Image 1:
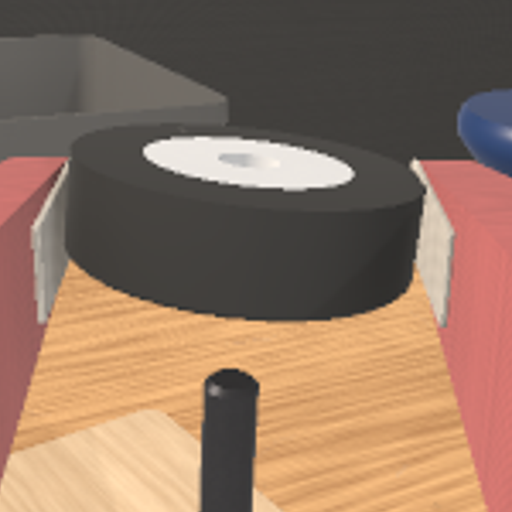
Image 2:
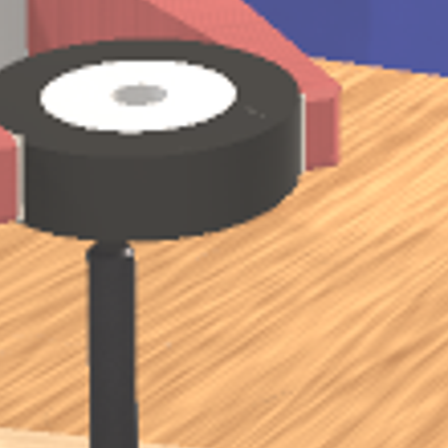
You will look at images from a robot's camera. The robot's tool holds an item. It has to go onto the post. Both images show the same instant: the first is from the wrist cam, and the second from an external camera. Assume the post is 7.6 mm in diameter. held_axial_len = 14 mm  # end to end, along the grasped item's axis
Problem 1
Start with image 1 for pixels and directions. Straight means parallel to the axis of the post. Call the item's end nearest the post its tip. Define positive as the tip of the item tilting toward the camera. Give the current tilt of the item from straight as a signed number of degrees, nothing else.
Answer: 4
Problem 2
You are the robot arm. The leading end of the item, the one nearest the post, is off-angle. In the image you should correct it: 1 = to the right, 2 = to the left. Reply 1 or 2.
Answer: 1
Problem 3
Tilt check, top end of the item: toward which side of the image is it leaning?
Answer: Right
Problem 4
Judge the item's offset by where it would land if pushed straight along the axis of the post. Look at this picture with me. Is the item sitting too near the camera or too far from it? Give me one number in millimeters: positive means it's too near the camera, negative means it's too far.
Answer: -9.8 mm
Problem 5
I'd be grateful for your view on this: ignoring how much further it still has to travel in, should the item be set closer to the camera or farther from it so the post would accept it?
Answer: closer
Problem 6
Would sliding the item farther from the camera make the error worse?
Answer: Yes
